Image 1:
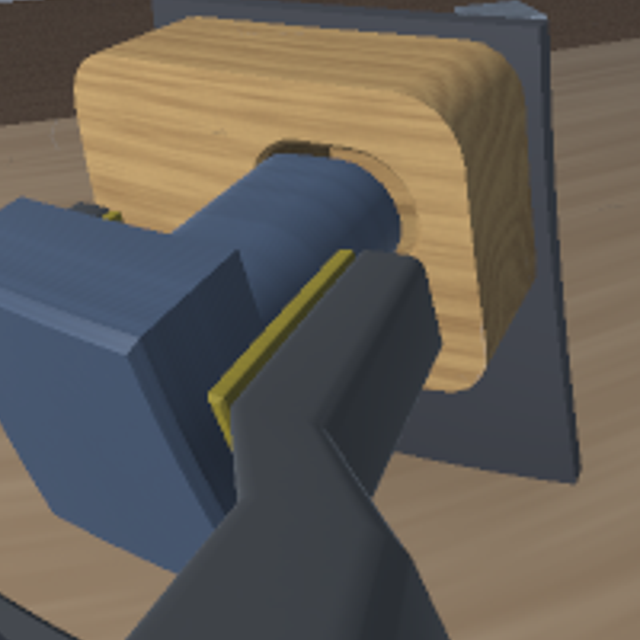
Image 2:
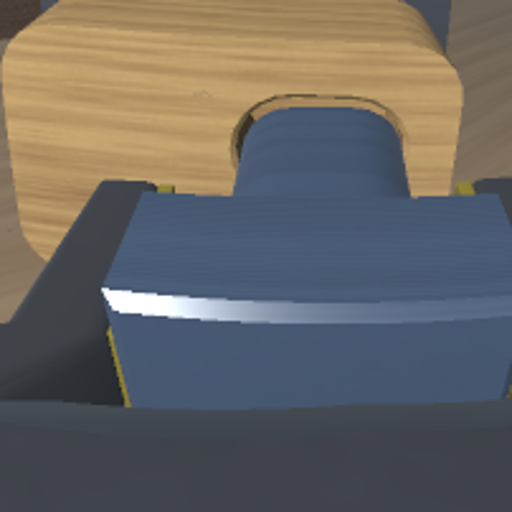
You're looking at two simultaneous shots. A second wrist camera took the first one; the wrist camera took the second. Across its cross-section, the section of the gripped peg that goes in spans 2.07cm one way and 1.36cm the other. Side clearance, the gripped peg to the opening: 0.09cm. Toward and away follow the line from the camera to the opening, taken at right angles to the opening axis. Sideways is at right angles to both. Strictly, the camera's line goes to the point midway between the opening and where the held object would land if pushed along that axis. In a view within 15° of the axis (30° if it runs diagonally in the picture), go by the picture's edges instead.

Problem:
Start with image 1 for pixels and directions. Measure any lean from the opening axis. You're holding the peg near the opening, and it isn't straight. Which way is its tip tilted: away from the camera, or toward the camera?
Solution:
toward

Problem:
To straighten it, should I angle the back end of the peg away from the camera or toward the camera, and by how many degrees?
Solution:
Toward the camera, 3 degrees

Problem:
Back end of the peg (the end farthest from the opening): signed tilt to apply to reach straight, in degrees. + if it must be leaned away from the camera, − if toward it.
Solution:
-3°

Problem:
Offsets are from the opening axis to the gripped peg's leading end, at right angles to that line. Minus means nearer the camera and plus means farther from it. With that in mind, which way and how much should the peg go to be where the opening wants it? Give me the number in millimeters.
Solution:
+1 mm

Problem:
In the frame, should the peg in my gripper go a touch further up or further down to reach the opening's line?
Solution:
down

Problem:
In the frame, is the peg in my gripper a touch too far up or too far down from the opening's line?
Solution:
up

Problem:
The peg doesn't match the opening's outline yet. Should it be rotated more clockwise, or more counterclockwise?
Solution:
It should be rotated more clockwise.

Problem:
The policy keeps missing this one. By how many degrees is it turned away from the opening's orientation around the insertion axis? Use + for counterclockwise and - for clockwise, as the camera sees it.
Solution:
3°

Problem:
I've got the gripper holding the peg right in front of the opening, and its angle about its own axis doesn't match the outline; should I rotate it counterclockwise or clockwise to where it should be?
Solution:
Rotate it 3° clockwise.
